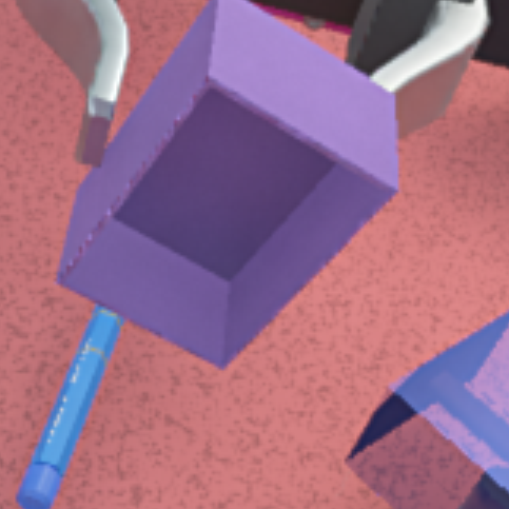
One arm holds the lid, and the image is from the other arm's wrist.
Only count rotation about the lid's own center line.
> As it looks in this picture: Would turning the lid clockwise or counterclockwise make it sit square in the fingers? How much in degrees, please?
counterclockwise, 18.5°

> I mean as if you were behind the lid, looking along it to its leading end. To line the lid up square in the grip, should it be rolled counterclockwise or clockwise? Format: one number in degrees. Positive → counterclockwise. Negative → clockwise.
-18.5

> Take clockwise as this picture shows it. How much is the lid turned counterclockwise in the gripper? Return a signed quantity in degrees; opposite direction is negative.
-18.5
